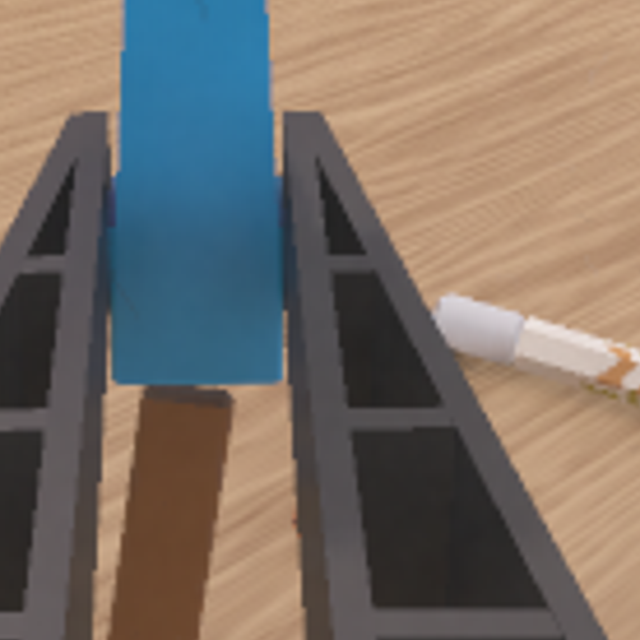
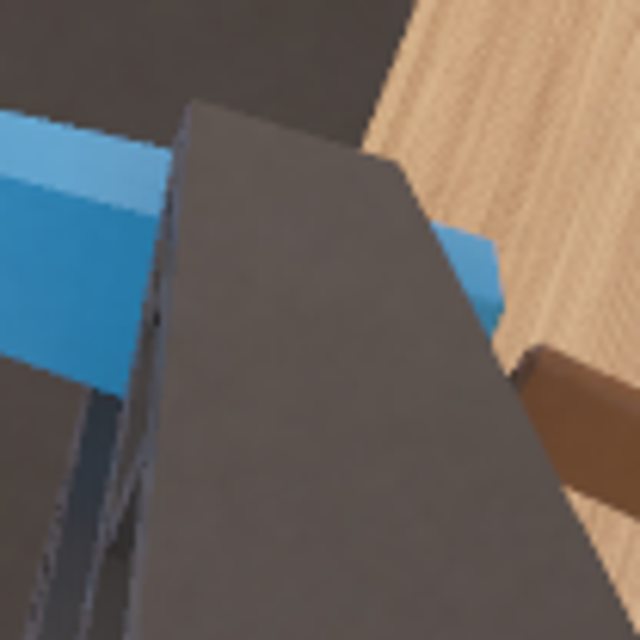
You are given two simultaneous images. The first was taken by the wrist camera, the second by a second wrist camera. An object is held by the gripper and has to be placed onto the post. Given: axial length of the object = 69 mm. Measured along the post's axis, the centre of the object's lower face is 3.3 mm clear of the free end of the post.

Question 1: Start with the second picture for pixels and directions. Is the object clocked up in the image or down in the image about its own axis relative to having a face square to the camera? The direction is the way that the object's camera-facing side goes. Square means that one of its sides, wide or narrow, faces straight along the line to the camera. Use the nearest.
down
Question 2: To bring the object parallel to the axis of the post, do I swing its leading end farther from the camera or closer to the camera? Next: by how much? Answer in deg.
0.3° closer
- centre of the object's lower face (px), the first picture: [197, 357]
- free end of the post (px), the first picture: [189, 389]
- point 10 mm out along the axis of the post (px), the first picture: [204, 290]
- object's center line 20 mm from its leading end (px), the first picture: [196, 158]
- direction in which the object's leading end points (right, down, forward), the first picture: [0.00, 0.90, 0.44]
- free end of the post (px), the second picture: [503, 391]
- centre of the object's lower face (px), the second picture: [461, 365]
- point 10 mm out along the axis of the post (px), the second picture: [368, 326]
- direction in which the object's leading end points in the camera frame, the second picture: [0.95, 0.29, 0.15]
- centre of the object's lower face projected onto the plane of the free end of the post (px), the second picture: [505, 387]
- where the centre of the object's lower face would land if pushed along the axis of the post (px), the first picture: [192, 389]
